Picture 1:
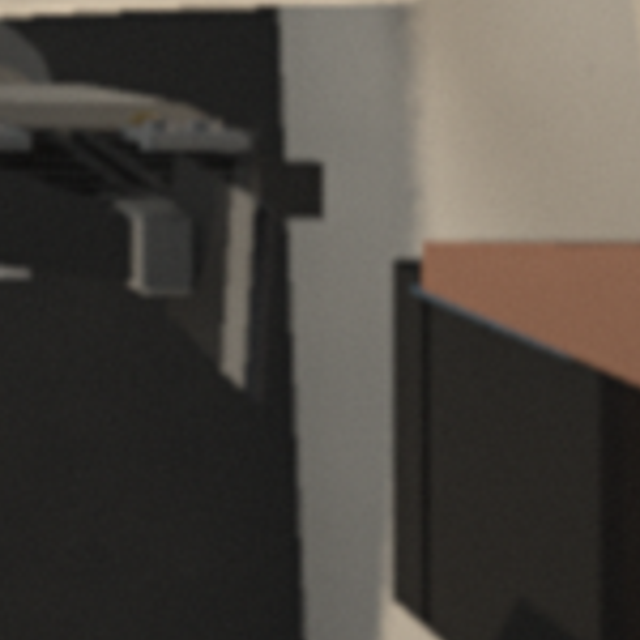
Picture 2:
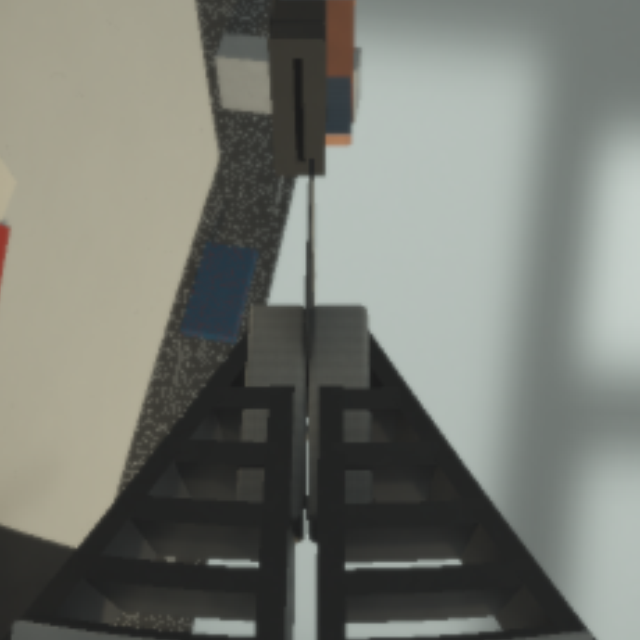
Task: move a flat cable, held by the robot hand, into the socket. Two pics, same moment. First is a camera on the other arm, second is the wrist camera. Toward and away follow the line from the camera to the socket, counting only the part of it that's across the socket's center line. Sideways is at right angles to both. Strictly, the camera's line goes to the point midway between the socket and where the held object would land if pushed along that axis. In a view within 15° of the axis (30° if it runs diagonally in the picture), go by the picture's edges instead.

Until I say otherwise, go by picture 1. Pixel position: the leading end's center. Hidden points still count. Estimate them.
(265, 307)

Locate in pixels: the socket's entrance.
(443, 431)

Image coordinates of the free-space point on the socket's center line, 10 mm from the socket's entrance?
(386, 397)

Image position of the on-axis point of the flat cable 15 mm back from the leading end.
(214, 266)

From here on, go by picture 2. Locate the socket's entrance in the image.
(298, 113)

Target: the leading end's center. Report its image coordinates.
(313, 221)

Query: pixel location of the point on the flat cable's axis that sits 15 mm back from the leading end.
(310, 293)

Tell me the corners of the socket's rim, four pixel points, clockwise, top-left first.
(292, 59), (301, 59), (303, 161), (296, 161)

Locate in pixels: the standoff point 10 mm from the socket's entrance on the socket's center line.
(296, 150)

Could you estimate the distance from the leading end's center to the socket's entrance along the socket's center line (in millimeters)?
30

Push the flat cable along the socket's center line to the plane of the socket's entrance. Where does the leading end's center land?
(316, 96)

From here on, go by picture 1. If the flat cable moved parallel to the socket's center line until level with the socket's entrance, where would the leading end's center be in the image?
(408, 388)

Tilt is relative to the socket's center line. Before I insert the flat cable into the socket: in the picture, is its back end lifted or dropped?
Lifted

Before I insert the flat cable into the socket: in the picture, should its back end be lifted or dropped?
Dropped

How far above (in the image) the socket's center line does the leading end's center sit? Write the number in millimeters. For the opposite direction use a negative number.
+2

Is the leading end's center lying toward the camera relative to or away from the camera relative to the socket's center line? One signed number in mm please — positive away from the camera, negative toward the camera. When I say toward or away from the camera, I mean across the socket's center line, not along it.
-5

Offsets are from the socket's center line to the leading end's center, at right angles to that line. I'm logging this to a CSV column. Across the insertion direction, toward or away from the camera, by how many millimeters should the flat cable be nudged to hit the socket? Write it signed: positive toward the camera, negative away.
-5

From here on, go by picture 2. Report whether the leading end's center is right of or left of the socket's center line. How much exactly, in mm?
3 mm right

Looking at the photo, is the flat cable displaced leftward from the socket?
No
